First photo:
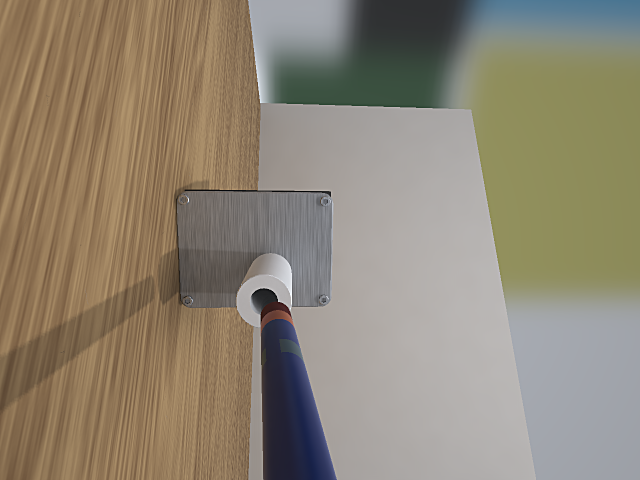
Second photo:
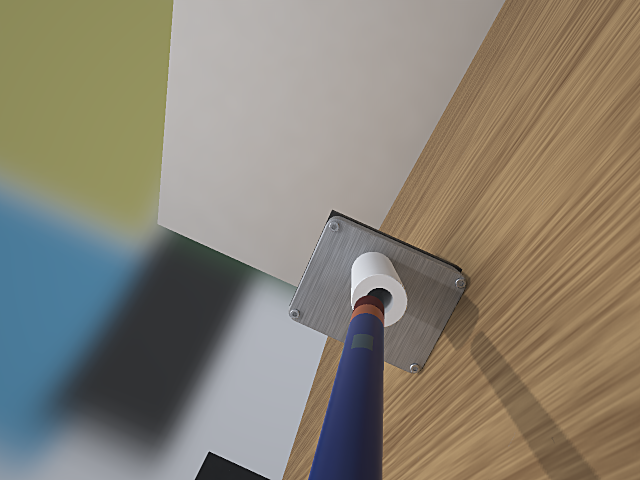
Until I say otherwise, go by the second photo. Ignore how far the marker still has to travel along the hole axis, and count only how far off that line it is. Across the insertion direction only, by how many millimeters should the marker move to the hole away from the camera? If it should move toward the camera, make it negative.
+3.9 mm
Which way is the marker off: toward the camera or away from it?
Toward the camera, 3.9 mm.
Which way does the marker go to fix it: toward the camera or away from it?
Away from the camera, 3.9 mm.
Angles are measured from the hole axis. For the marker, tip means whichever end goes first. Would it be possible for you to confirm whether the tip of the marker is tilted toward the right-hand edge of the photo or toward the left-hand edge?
It is tilted toward the right-hand edge.
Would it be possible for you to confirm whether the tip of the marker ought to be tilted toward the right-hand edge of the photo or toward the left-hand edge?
It ought to be tilted toward the left-hand edge.
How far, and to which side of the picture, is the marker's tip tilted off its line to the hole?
5° to the right
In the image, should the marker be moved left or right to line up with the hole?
Right
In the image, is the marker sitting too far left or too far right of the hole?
Left
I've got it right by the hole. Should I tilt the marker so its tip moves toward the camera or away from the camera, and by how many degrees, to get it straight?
Tip toward the camera, 2°
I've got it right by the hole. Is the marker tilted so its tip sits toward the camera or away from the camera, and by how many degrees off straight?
Tip away from the camera, 2°
